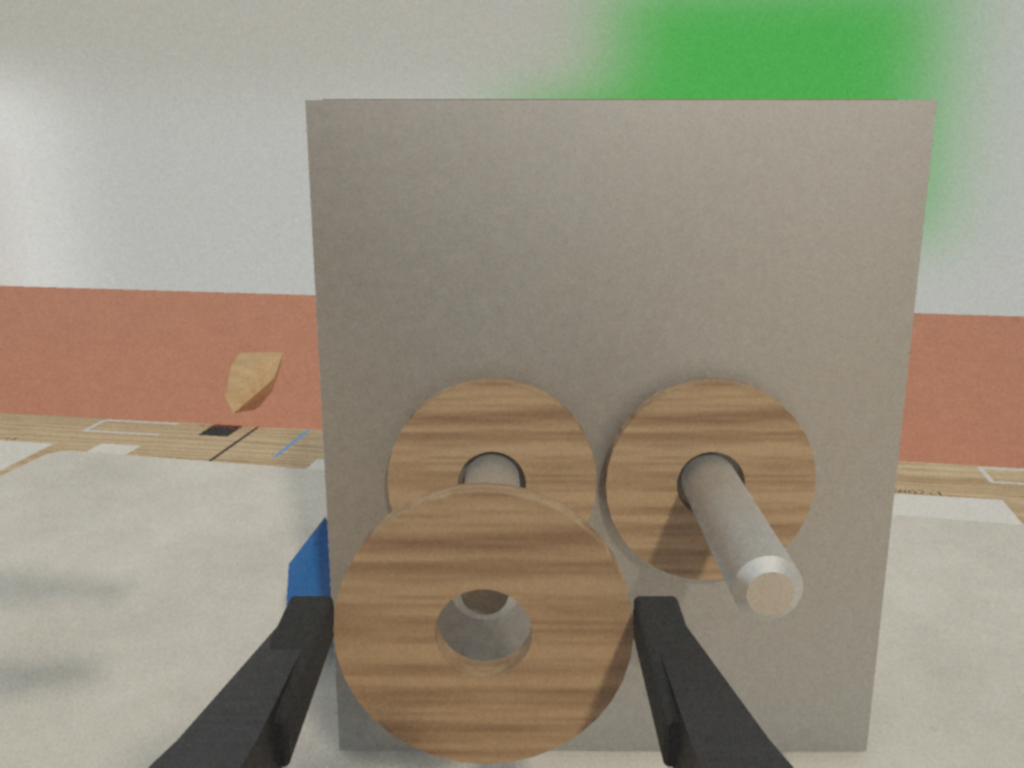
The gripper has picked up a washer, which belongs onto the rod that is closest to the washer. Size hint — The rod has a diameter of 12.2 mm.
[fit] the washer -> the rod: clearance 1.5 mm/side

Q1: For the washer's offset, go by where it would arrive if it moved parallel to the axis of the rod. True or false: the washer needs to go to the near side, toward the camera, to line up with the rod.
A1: False
